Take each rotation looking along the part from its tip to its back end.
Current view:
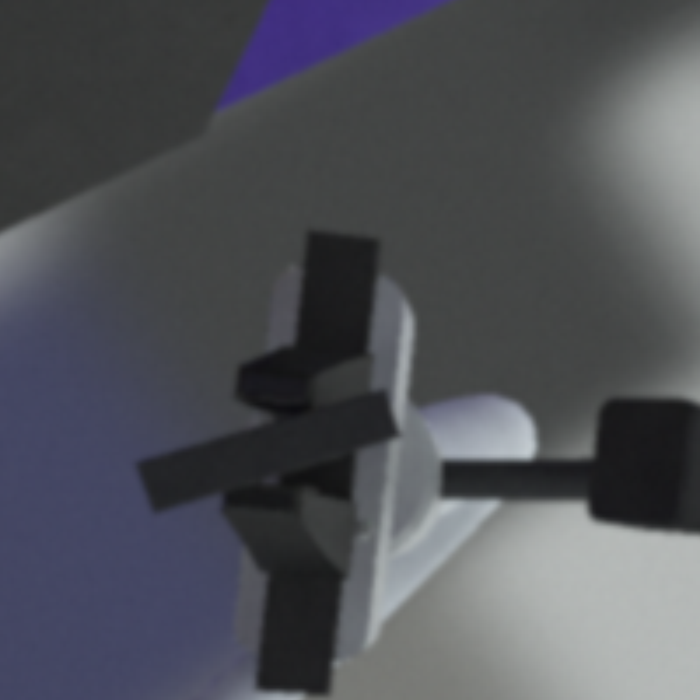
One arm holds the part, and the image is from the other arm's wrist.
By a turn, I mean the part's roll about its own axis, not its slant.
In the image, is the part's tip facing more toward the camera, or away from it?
toward

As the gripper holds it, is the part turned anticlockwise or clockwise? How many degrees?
25 deg anticlockwise
